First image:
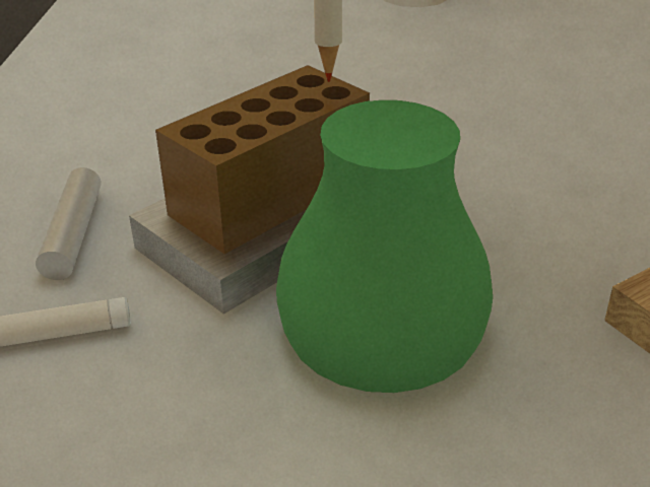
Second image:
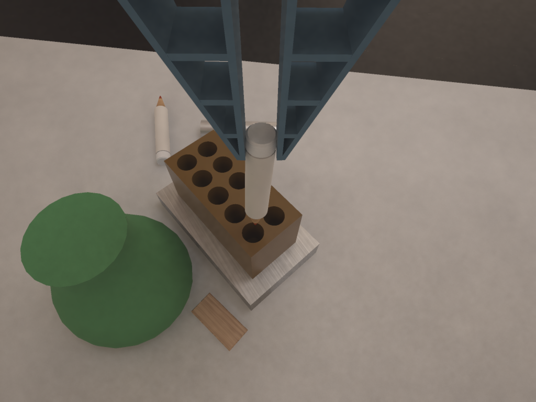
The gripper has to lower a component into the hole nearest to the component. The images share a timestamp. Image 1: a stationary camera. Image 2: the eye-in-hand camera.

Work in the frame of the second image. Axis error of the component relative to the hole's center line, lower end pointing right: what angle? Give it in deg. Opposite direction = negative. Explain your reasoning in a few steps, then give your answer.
Lower end at [255, 224]
50 mm back along its center line: [257, 186]
If it were straight, that would be at [254, 186]
The difference has a component of 3.8 px right
At about 1.78 px/mm, that's 3.8 / 1.78 = 2.1 mm
Its top leans asin(2.1 / 50) = 2° that way, so its lower end points left
So: -2

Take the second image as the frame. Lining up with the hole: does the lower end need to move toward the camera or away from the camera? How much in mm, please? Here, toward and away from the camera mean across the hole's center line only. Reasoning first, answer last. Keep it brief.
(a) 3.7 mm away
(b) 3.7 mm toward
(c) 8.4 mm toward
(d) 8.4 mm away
The second image: lower end at [255, 224], hole at [253, 232]
The first image: lower end at [328, 81], hole at [335, 92]
Let g be the gap along the axis, d the offset away from the second image's camera, and s the offset to the right in the second image
s ≈ 1.8 mm
In the second image it looks 5.8 mm out along the axis: 0.4 g + 0.92 d - 0.01 s = 5.8
In the first image it looks 6.1 mm out along the axis: 0.89 g - 0.05 d + 0.45 s = 6.1
Solving: g = 6.1 mm, d = 3.7 mm
So: b

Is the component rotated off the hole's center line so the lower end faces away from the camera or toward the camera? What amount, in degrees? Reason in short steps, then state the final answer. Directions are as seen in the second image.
If it were straight, the component would be seen about 25° from end-on
It's seen about 25° from end-on
Its top leans 25 - 25 = 0°
So: 0 degrees

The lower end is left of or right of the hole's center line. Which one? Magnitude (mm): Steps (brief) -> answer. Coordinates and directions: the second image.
Lower end at [255, 224], hole at [253, 232]
Gap along the axis ≈ 6.1 mm
Pushed straight in, it lands at [255, 227]
Its miss has a component of 2.5 px right
Scale that way ≈ 1.42 px/mm
Offset = 2.5 / 1.42 = 1.8 mm
So: right, 1.8 mm
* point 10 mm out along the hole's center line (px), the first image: [335, 75]
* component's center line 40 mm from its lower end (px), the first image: [328, 8]
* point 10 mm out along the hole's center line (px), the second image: [252, 226]
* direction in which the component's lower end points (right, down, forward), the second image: [-0.06, 0.49, 0.87]
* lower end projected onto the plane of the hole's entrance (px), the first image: [328, 91]
